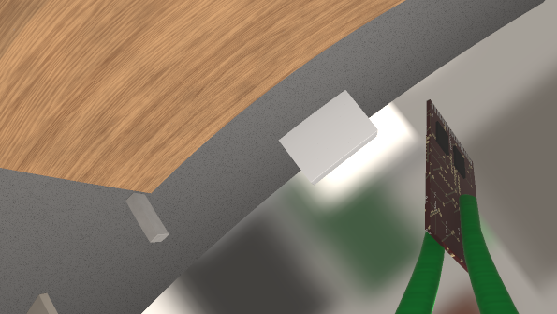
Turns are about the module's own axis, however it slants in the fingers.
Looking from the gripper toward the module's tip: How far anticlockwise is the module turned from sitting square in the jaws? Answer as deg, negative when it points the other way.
25
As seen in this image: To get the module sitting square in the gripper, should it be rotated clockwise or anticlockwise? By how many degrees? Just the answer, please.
Clockwise, 25°
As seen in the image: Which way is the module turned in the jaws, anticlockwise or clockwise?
Anticlockwise
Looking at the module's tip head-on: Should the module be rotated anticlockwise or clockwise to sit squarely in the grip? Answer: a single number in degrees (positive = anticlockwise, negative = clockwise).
25
